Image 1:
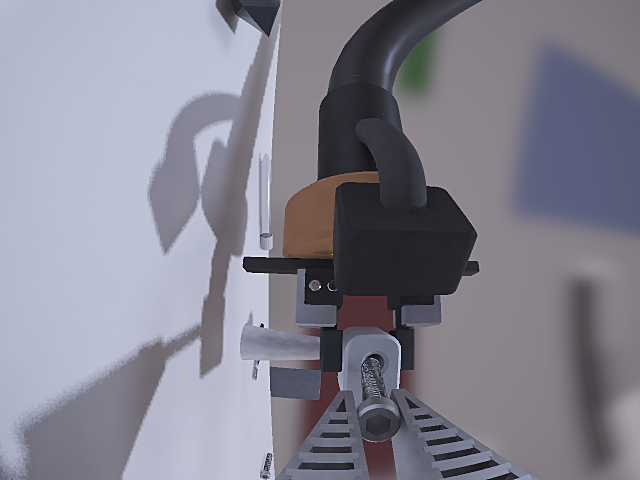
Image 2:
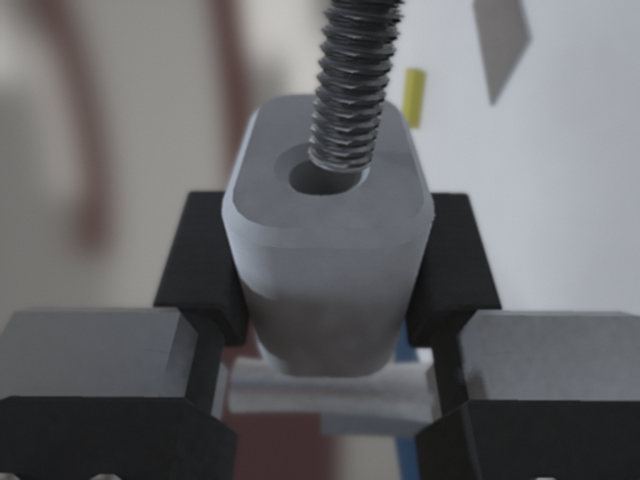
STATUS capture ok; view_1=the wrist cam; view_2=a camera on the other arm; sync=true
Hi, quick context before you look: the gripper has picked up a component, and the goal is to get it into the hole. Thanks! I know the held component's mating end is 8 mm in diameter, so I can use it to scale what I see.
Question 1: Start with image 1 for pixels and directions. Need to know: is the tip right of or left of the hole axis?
left

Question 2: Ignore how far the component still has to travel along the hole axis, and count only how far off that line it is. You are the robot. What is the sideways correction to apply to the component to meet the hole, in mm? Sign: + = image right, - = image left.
+2.2 mm

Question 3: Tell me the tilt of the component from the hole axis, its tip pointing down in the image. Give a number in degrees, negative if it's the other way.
-5

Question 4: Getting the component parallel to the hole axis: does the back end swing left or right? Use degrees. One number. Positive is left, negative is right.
-7

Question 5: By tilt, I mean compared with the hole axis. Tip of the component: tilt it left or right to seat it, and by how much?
Left by 7°
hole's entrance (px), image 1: (375, 364)
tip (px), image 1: (370, 366)
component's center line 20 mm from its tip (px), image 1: (372, 384)
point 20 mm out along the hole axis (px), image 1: (386, 377)
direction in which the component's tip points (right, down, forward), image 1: [0.13, 0.07, 0.99]
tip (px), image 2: (339, 158)
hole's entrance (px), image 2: (321, 165)
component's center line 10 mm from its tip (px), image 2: (354, 72)
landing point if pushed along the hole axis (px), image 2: (339, 163)
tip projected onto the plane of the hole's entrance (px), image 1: (370, 365)

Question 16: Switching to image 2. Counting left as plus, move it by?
2.2 mm

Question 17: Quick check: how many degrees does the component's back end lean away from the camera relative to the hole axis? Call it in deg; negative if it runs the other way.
+5

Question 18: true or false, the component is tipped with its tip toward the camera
true
